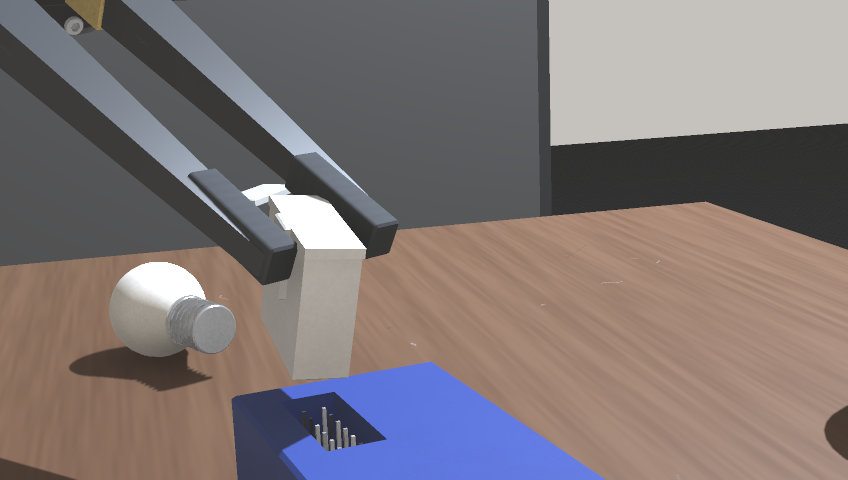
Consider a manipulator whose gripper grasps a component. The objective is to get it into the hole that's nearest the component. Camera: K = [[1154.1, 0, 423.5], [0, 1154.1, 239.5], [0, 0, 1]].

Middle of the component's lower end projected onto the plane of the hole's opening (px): (305, 400)
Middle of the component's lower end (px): (302, 346)

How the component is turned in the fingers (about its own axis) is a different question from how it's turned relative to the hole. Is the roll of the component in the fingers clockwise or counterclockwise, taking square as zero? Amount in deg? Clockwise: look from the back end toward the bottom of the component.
Clockwise, 25°
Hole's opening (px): (330, 419)

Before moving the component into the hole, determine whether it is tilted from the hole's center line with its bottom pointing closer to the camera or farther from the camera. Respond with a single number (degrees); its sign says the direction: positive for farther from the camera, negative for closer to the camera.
8

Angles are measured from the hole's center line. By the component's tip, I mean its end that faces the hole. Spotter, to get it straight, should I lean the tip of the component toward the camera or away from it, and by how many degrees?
Toward the camera, 8°

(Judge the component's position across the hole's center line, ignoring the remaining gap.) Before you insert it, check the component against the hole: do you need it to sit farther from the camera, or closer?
Closer

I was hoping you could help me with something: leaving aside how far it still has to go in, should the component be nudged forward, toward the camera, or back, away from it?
forward

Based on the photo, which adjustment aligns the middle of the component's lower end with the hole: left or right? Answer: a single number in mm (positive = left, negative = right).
-5

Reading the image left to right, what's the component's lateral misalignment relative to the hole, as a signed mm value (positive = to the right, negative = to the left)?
-5 mm
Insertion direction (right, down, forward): [0.04, 0.98, 0.21]
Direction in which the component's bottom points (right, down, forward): [-0.13, 0.93, 0.34]

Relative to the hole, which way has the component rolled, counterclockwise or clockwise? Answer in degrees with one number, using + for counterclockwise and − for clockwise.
-4

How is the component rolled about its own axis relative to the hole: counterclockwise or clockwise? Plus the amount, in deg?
Clockwise, 4°

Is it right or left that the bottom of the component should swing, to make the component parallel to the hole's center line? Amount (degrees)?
Right, 9°
